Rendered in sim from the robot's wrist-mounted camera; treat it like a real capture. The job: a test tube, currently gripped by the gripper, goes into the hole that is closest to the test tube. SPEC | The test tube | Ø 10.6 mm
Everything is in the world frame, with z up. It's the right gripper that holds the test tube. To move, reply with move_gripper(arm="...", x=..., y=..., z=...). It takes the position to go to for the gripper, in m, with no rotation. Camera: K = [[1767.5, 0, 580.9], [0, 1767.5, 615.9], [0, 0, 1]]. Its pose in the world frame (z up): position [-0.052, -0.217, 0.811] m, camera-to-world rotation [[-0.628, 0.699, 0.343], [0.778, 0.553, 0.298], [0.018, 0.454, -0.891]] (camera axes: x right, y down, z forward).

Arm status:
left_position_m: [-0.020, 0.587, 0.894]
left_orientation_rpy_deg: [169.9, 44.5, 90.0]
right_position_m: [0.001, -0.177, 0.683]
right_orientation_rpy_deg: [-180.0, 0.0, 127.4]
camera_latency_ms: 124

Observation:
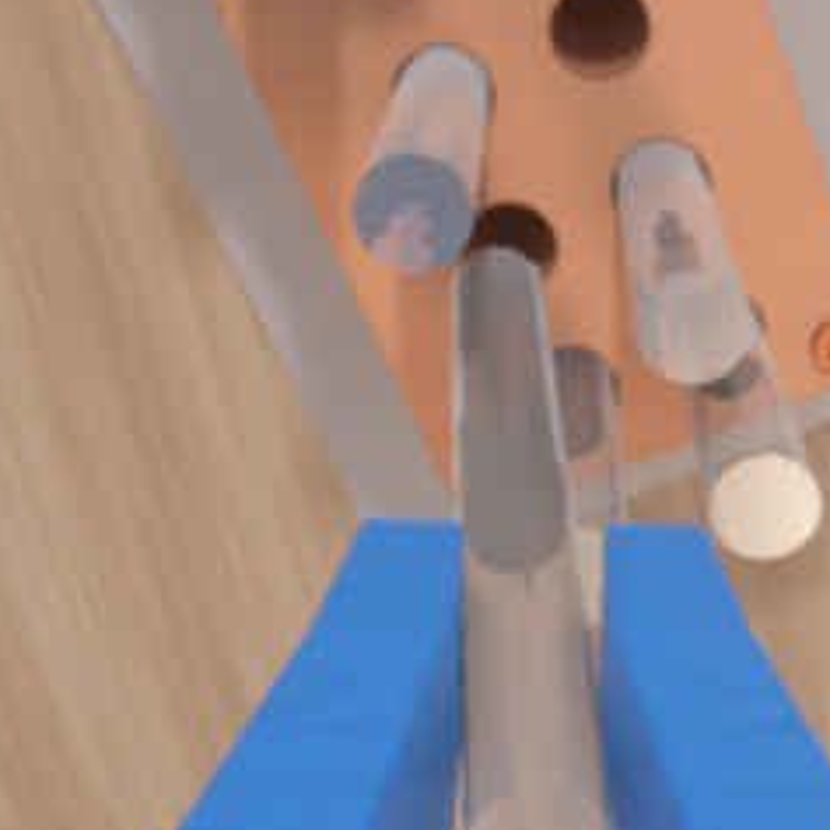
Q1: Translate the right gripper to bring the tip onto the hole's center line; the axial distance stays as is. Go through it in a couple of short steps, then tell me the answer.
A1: Now at [0.001, -0.177, 0.683]
Move by [-0.002, 0.000, 0.000]
x: 0.001 - 0.002 = -0.001
y: -0.177 + 0.000 = -0.177
z: 0.683 + 0.000 = 0.683
Final answer: move_gripper(arm="right", x=-0.001, y=-0.177, z=0.683)
